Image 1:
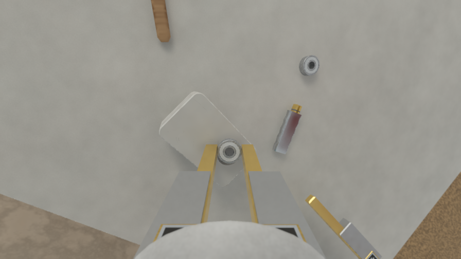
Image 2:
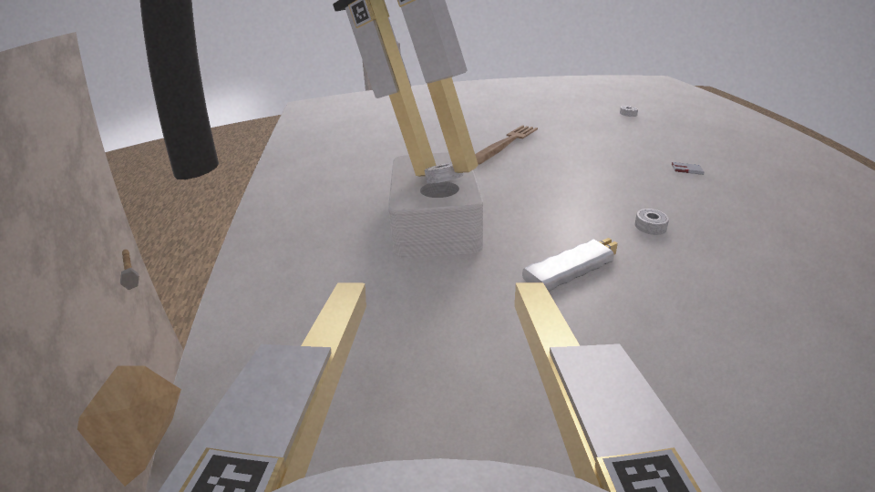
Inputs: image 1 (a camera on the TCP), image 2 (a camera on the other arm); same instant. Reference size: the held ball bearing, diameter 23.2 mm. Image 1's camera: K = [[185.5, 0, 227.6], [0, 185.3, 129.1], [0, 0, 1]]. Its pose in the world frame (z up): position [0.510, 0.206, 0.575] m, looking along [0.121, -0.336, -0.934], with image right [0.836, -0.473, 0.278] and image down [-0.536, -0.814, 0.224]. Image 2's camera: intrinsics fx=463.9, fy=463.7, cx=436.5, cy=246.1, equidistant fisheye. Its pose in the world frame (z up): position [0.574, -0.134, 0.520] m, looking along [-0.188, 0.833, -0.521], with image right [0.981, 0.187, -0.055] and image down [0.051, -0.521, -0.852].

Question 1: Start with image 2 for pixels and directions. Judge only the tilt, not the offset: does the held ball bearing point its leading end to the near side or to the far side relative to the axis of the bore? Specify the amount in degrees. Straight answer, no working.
Near side, 15°
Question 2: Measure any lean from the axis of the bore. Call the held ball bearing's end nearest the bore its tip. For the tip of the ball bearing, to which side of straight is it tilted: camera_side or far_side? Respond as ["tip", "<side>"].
["tip", "camera_side"]
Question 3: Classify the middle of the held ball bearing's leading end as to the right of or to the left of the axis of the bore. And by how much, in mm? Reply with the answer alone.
Right, 4 mm
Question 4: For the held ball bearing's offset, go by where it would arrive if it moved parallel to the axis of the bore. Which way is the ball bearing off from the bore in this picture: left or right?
right
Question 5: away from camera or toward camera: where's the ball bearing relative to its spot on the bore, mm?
away from camera, 5 mm
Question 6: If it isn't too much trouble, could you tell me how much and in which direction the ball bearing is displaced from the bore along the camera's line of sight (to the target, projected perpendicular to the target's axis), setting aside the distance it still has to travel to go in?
5 mm away from the camera
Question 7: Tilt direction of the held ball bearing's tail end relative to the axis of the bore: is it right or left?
Left
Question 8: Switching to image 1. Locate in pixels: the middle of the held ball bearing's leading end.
(229, 149)
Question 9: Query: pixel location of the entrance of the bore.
(228, 154)
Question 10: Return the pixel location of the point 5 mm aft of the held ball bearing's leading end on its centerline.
(229, 151)
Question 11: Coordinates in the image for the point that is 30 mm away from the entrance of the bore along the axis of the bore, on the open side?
(238, 166)
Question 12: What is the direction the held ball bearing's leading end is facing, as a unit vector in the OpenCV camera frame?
[0.01, -0.14, 0.99]
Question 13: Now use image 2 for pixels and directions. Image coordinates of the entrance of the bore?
(439, 189)
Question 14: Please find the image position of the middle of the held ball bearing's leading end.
(445, 178)
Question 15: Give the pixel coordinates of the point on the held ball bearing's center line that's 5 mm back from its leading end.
(443, 170)
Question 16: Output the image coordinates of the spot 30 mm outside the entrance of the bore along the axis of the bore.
(436, 143)
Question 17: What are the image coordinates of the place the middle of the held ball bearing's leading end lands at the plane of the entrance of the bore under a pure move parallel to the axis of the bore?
(445, 185)
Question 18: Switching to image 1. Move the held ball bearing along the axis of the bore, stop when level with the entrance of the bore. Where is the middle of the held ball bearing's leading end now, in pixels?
(228, 148)
